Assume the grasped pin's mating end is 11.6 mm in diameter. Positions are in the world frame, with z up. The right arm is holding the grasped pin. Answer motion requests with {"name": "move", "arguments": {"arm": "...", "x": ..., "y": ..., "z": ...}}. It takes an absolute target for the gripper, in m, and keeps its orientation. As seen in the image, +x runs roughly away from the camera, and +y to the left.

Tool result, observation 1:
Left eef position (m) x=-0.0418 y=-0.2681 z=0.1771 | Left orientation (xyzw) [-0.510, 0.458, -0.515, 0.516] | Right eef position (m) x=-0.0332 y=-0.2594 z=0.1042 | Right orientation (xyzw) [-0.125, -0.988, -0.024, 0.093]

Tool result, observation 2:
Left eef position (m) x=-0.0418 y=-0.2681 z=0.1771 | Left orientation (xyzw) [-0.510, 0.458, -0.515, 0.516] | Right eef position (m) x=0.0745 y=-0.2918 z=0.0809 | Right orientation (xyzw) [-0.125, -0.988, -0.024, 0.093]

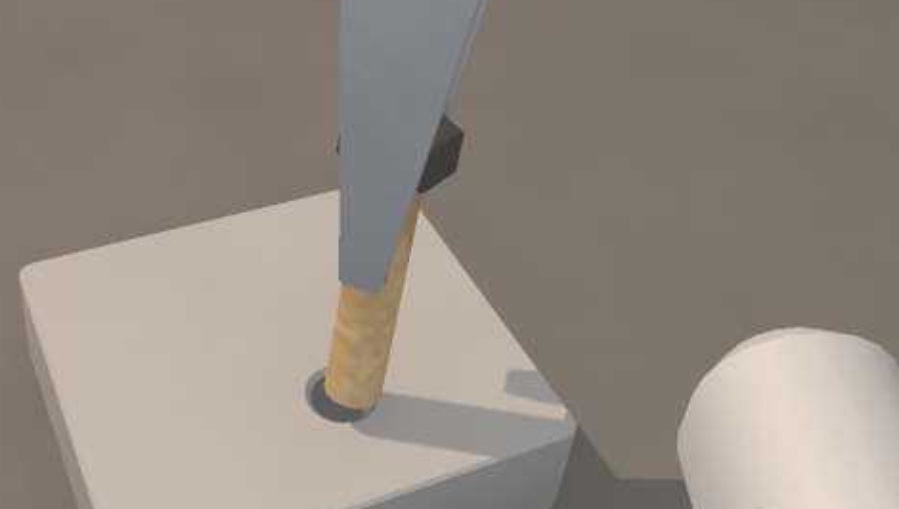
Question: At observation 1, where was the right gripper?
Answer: x=-0.0332 y=-0.2594 z=0.1042

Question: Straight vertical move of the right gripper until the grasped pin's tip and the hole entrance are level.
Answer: {"name": "move", "arguments": {"arm": "right", "x": 0.0745, "y": -0.2918, "z": 0.0757}}

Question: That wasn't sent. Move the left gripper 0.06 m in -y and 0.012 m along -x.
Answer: {"name": "move", "arguments": {"arm": "left", "x": -0.0538, "y": -0.3281, "z": 0.1771}}
